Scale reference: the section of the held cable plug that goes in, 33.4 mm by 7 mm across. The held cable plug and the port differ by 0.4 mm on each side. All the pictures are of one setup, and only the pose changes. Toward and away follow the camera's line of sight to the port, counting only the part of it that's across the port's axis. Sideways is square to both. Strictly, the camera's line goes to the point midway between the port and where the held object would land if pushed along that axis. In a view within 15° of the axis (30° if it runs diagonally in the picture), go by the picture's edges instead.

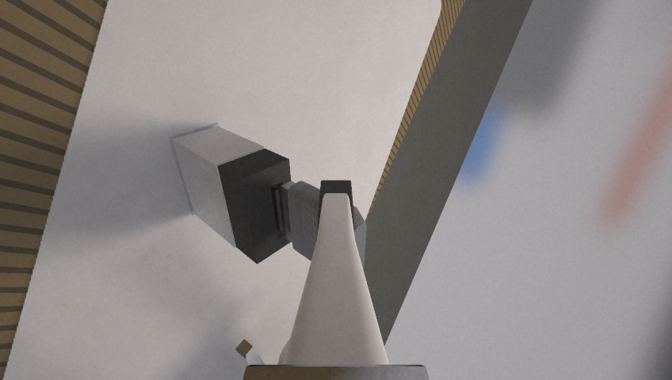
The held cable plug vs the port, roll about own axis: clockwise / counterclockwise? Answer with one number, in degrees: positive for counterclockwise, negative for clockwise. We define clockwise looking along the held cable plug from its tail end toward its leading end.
0
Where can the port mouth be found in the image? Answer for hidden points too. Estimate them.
x=280, y=212
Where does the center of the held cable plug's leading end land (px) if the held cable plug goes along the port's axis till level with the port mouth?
x=281, y=206
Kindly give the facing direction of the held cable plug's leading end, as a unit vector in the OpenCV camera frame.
[-0.74, -0.35, 0.57]

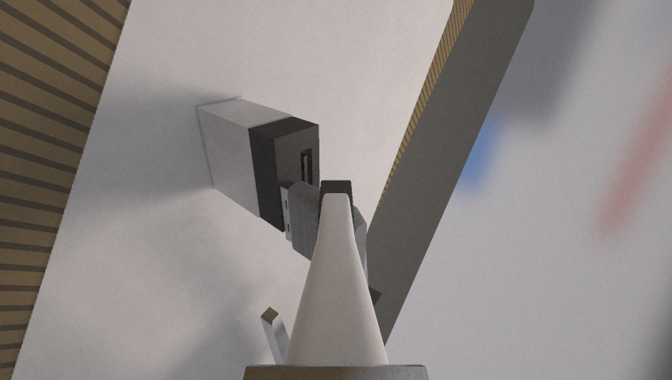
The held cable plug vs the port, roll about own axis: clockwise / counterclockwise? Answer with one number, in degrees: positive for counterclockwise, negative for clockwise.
+1
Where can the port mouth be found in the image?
x=307, y=179
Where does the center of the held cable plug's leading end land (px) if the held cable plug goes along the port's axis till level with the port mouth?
x=287, y=210
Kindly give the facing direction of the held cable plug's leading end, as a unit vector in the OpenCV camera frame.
[-0.75, -0.35, 0.56]

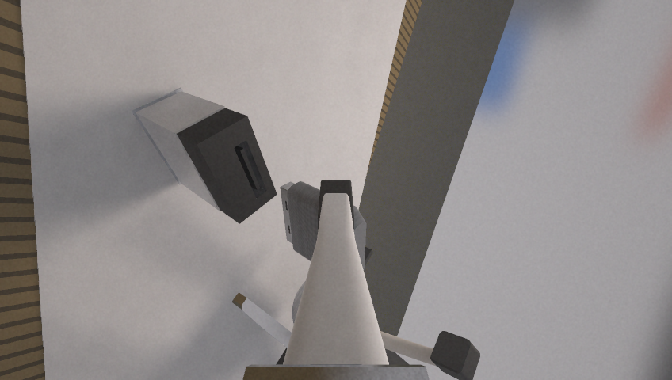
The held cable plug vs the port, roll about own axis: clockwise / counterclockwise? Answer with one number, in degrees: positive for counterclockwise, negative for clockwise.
-13
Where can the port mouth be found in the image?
x=251, y=171
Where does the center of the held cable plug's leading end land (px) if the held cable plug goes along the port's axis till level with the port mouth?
x=259, y=195
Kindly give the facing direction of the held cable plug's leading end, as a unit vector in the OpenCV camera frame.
[-0.75, -0.33, 0.57]

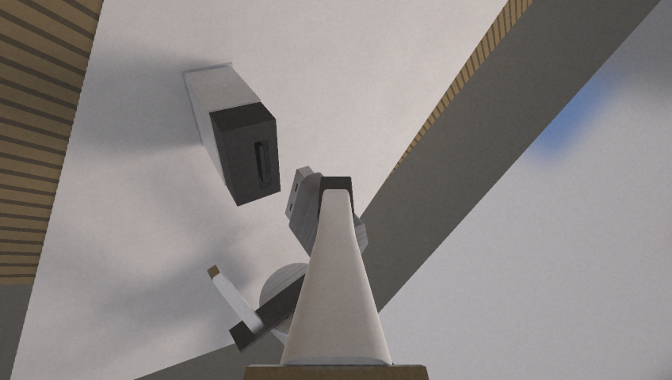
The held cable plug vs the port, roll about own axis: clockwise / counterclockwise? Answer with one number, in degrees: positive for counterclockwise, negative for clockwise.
-9
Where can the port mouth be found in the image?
x=263, y=166
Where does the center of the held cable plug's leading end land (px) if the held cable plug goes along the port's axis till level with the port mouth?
x=271, y=158
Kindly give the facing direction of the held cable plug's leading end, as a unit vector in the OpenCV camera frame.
[-0.58, -0.69, 0.44]

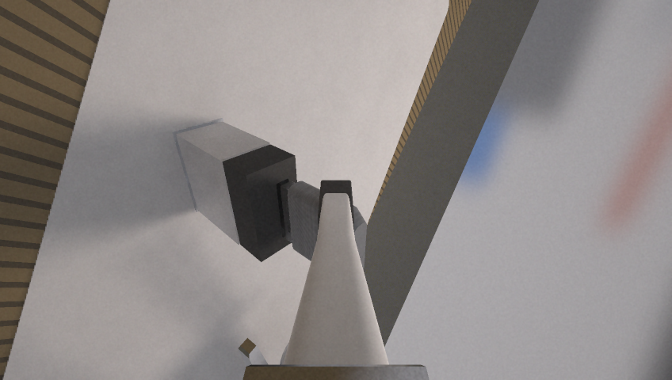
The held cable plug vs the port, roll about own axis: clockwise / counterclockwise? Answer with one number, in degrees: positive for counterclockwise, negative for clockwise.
0
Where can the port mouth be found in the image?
x=285, y=209
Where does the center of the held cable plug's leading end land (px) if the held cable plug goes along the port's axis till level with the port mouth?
x=285, y=209
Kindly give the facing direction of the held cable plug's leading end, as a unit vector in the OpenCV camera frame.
[-0.75, -0.35, 0.56]

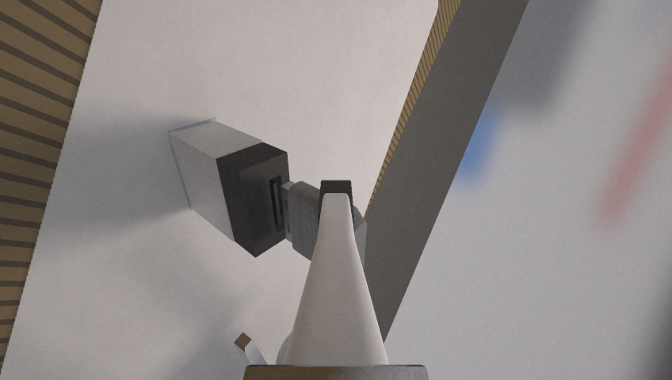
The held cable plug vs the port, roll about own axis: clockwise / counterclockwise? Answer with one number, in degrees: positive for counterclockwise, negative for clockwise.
0
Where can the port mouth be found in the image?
x=278, y=205
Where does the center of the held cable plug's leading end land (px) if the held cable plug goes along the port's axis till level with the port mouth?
x=278, y=205
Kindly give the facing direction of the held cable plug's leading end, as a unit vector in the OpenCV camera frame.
[-0.75, -0.35, 0.56]

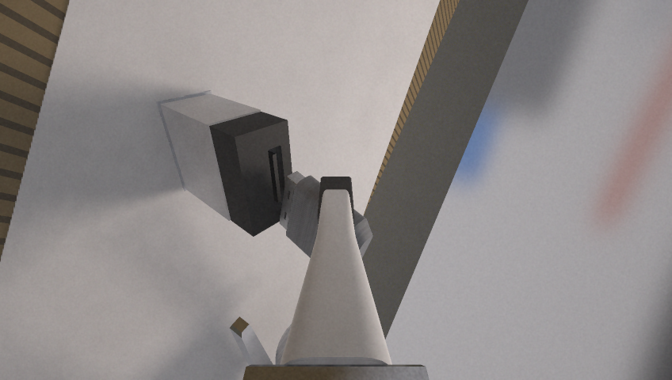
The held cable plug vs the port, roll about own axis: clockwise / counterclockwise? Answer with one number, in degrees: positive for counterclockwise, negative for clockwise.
0
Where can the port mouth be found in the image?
x=278, y=179
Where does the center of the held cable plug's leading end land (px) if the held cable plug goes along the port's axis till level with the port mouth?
x=280, y=194
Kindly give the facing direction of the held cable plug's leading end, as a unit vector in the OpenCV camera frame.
[-0.74, -0.57, 0.37]

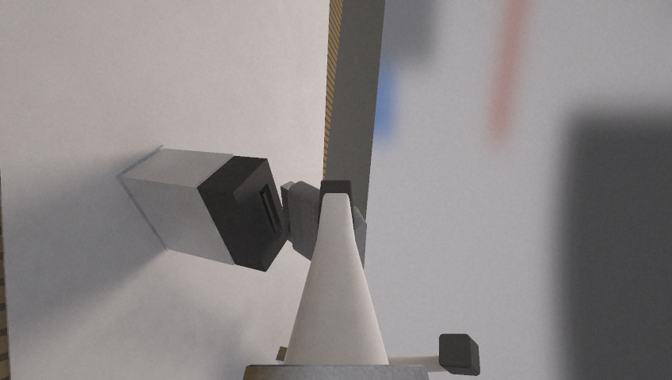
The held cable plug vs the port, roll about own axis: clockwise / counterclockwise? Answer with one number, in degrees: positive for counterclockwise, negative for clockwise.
-8
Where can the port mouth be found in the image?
x=272, y=213
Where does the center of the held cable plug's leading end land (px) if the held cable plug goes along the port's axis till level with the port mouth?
x=275, y=209
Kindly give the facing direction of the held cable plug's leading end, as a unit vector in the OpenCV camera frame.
[-0.75, -0.35, 0.56]
